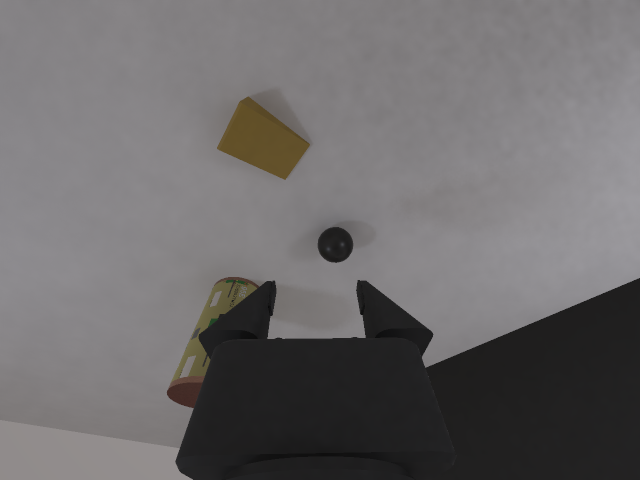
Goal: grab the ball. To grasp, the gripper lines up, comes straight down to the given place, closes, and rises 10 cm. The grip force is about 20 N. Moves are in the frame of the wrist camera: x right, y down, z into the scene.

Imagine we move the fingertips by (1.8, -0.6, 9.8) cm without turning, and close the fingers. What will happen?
A finger catches its edge, and pushes it aside.

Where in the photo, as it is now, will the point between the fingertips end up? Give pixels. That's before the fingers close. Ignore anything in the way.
(334, 261)

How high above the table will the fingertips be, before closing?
2.3 cm
